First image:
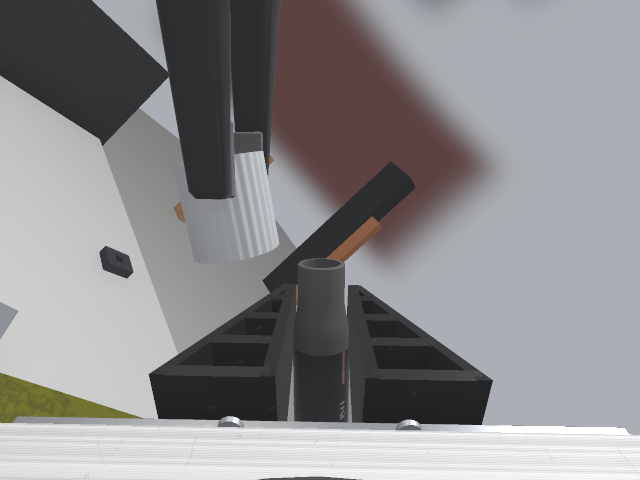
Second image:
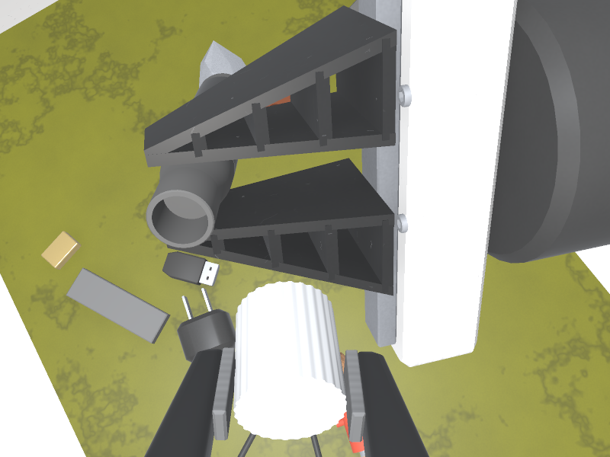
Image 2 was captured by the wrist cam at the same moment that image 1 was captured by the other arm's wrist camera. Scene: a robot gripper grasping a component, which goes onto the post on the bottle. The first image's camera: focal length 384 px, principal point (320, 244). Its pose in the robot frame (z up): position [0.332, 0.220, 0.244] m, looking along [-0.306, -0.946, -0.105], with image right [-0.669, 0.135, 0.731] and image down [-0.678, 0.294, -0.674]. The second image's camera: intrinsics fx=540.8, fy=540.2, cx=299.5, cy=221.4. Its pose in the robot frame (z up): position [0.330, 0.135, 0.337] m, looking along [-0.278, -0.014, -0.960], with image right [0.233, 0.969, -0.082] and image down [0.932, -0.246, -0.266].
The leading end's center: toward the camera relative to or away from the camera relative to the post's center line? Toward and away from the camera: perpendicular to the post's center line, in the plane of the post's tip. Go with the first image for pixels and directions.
toward
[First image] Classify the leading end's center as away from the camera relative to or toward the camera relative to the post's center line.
toward
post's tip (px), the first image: (321, 263)
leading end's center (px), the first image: (237, 250)
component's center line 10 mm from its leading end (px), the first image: (229, 212)
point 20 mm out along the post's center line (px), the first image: (321, 198)
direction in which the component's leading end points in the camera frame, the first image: [0.14, 0.96, 0.24]
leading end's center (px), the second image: (284, 315)
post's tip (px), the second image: (180, 220)
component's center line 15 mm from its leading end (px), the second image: (288, 372)
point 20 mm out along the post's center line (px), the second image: (159, 276)
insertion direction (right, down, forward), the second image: [0.00, -0.52, 0.85]
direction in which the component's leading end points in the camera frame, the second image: [-0.07, -0.63, 0.77]
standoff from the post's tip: 8 mm
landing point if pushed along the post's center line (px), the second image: (285, 291)
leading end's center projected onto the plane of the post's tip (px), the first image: (238, 282)
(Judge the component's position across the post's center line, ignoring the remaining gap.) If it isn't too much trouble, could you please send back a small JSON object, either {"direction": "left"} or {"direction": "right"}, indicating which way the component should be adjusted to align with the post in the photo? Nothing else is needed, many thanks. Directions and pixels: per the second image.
{"direction": "left"}
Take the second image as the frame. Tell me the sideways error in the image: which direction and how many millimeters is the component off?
Right, 26 mm
